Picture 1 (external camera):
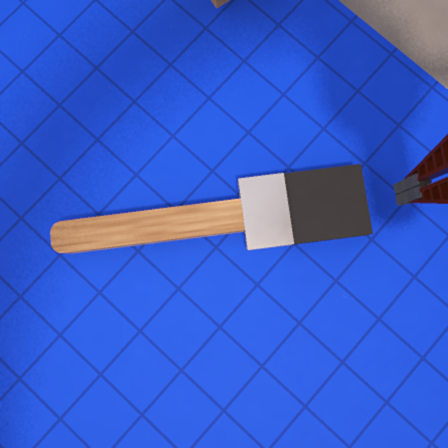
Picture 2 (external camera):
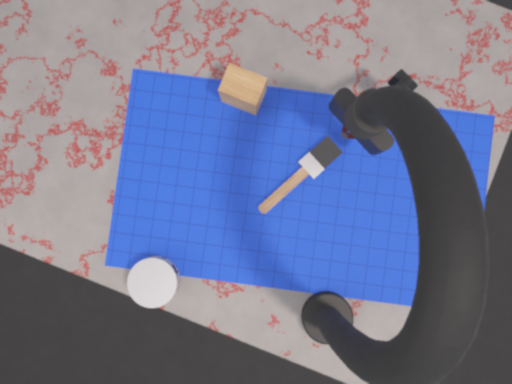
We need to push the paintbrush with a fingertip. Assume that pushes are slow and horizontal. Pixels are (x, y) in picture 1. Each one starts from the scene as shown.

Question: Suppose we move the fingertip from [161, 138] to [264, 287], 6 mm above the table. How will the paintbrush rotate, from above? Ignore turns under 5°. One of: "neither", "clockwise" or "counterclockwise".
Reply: counterclockwise

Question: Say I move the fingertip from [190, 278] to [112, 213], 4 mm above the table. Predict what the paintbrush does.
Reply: It slides, and turns clockwise by about 15° (seen from above).

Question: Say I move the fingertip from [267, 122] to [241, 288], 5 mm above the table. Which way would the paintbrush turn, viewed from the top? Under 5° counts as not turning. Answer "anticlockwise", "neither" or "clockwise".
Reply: clockwise

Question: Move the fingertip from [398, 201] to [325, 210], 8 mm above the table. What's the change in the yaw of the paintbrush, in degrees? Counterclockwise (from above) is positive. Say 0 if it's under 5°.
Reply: 0

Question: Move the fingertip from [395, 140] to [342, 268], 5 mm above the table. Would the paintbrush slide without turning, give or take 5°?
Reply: No.

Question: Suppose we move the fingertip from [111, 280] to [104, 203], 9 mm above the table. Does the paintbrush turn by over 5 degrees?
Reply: Yes

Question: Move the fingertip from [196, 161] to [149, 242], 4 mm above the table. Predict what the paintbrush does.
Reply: It slides, and turns counterclockwise by about 15° (seen from above).

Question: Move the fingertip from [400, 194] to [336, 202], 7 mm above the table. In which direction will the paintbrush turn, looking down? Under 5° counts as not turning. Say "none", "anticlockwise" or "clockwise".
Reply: none

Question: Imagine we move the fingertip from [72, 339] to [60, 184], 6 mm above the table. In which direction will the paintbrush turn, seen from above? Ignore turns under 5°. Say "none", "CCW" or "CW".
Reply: CW

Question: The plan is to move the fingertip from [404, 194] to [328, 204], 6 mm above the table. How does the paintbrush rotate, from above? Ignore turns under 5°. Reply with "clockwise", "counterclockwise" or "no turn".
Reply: no turn

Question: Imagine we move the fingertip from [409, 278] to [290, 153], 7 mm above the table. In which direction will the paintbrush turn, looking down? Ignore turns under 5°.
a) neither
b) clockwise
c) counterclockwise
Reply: c

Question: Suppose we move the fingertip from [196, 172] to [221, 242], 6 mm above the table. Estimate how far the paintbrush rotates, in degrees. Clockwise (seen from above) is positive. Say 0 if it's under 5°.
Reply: -21

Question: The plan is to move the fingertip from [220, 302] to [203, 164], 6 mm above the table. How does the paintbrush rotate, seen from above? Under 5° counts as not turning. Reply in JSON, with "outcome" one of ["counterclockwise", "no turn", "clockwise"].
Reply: {"outcome": "clockwise"}

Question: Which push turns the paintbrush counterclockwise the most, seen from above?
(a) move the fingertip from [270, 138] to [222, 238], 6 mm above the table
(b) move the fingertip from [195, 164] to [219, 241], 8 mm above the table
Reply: (b)
